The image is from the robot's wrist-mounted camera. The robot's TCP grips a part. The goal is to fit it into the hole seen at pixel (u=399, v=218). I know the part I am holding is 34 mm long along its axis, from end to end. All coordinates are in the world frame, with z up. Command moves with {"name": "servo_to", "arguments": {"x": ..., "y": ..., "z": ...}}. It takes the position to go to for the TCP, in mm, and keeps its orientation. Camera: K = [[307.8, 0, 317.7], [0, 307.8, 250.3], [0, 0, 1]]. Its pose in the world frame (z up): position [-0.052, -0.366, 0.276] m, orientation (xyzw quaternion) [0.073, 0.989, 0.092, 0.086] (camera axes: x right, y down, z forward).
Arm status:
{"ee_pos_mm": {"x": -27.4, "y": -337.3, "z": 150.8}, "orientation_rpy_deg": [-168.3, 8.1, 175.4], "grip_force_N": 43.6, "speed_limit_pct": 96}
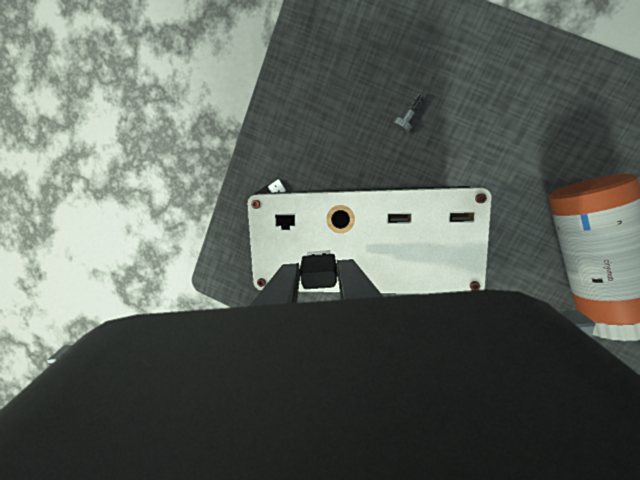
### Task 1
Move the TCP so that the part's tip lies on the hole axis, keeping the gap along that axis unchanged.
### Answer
{"name": "servo_to", "arguments": {"x": -70.8, "y": -347.3, "z": 150.8}}
